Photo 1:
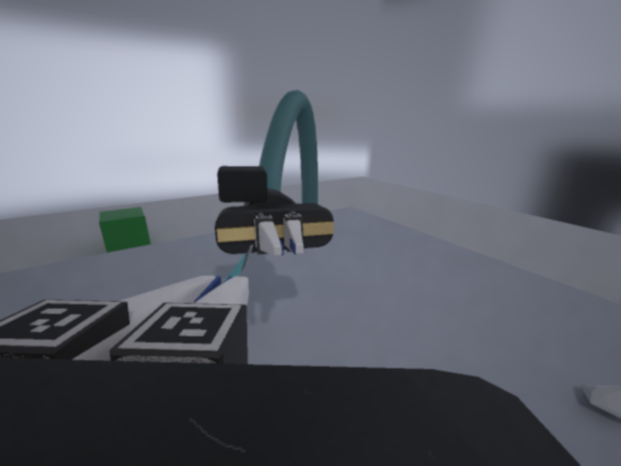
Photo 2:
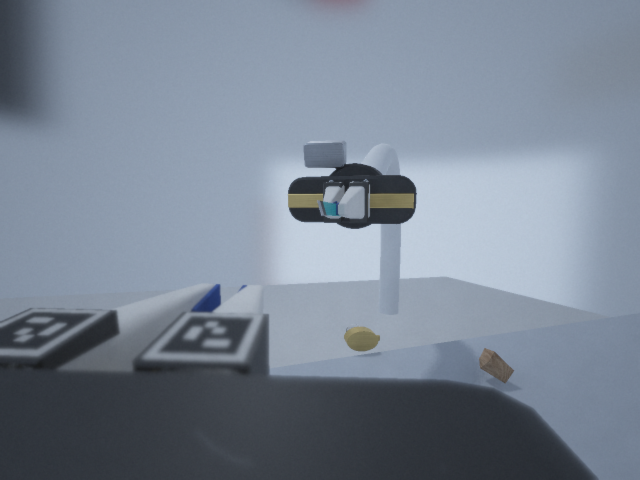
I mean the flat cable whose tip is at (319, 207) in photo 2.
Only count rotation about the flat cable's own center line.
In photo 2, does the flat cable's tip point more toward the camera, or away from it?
toward
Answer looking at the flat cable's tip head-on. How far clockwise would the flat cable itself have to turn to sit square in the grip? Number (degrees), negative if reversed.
18
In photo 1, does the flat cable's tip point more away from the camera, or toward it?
away
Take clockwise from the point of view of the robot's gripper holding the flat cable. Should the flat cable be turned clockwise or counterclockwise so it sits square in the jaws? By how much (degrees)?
counterclockwise, 18 deg
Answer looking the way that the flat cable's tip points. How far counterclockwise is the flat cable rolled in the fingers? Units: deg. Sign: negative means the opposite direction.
-18
